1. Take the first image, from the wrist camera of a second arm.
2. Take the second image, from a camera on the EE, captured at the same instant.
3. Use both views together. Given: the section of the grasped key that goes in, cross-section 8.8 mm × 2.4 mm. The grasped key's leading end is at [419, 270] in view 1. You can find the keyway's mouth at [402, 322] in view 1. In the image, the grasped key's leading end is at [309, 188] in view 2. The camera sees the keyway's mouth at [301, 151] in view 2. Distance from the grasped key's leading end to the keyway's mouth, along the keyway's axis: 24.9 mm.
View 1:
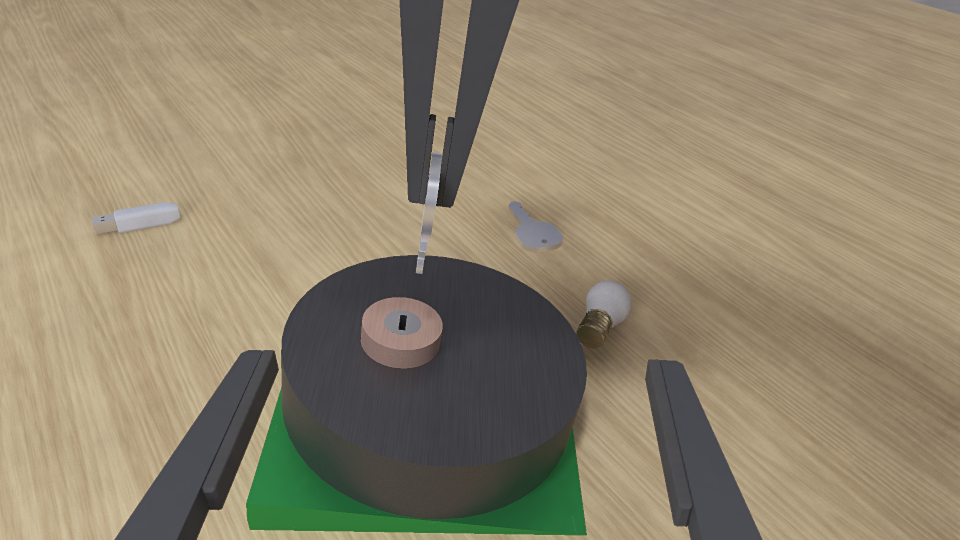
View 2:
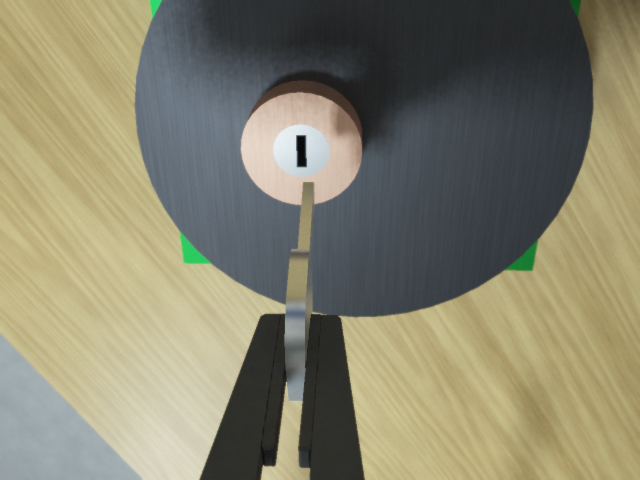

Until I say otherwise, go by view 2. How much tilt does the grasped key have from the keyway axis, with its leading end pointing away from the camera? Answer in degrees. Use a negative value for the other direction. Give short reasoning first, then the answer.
Leading end at [309, 188]
50 mm back along its center line: [297, 369]
If it were straight, that would be at [290, 322]
The difference has a component of 50.6 px away from the camera
At about 4.53 px/mm, that's 50.6 / 4.53 = 11.2 mm
Its rear end leans asin(11.2 / 50) = 13° that way, so its leading end points toward the camera
=> -13
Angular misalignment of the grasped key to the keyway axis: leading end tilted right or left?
left
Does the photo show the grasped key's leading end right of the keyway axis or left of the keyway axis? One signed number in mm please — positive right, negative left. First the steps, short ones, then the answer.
Leading end at [309, 188], keyway at [301, 151]
Gap along the axis ≈ 24.9 mm
Pushed straight in, it lands at [315, 145]
Its miss has a component of 13.1 px right
Scale that way ≈ 3.84 px/mm
Offset = 13.1 / 3.84 = 3.4 mm
=> 3.4
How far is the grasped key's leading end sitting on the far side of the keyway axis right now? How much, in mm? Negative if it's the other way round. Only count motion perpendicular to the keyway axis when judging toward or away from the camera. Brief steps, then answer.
View 2: leading end at [309, 188], keyway at [301, 151]
View 1: leading end at [419, 270], keyway at [402, 322]
Let g be the gap along the axis, d the offset away from view 2's camera, and s the offset to the right in view 2
s ≈ 3.4 mm
In view 2 it looks 8.0 mm out along the axis: 0.4 g + 0.91 d - 0.02 s = 8.0
In view 1 it looks 20.0 mm out along the axis: 0.76 g - 0.64 d - 0.11 s = 20.0
Solving: g = 25.0 mm, d = -2.1 mm
=> -2.1
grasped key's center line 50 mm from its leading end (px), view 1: [434, 172]
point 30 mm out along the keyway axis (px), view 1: [410, 261]
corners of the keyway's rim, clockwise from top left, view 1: [400, 314], [407, 315], [405, 330], [398, 329]
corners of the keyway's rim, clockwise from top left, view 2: [295, 134], [306, 134], [306, 167], [296, 167]
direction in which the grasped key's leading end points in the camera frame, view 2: [0.03, -0.69, 0.72]
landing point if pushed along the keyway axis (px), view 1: [412, 321]
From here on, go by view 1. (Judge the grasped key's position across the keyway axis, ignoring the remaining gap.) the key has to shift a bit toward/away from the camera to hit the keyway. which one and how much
toward, 1.6 mm
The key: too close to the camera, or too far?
Too far
